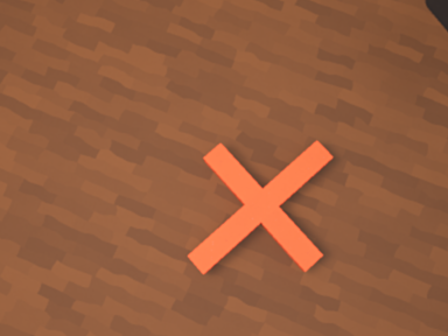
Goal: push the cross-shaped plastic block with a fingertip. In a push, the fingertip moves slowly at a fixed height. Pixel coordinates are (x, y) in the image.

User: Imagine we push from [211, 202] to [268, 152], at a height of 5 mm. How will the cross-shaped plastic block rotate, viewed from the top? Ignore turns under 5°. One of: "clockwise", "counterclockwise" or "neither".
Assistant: clockwise
